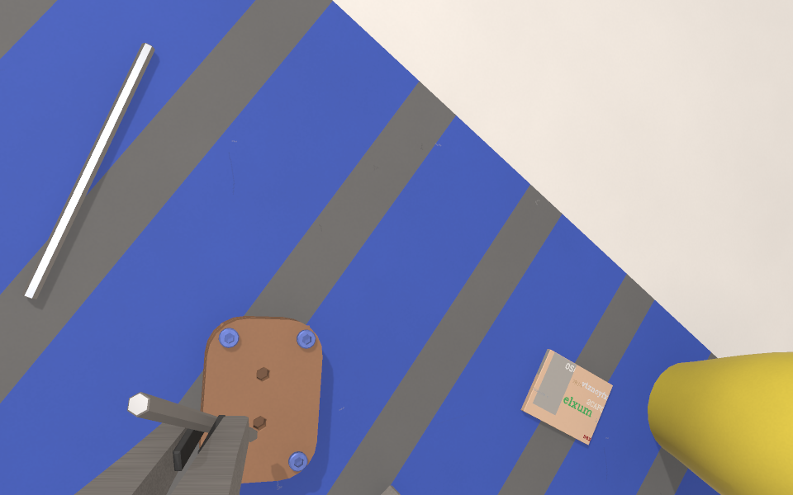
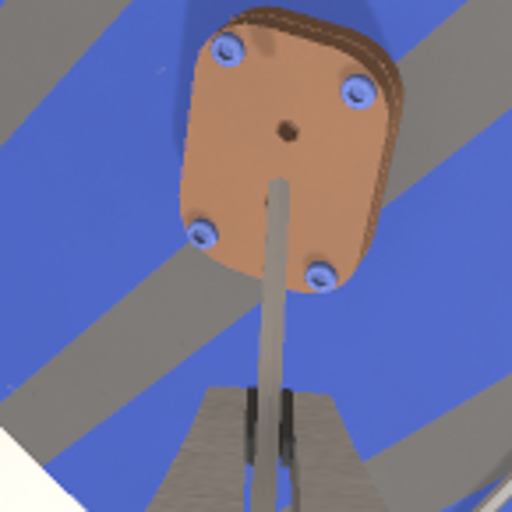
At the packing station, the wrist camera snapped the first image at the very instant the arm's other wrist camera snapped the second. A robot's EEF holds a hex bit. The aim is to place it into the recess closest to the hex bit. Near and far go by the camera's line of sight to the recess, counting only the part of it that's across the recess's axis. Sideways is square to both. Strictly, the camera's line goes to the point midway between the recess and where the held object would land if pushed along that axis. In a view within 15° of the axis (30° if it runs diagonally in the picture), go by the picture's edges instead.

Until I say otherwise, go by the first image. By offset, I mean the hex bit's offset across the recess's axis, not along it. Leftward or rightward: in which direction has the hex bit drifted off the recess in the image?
Leftward
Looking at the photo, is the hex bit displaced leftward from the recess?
Yes
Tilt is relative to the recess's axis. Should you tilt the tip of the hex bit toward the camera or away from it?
toward
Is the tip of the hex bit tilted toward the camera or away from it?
away
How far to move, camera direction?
3.1 mm away from the camera.
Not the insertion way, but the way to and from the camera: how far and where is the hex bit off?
3.1 mm too close to the camera
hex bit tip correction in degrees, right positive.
-8
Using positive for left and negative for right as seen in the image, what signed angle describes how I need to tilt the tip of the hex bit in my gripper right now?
8°
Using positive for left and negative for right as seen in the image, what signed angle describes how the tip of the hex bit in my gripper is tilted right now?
-8°
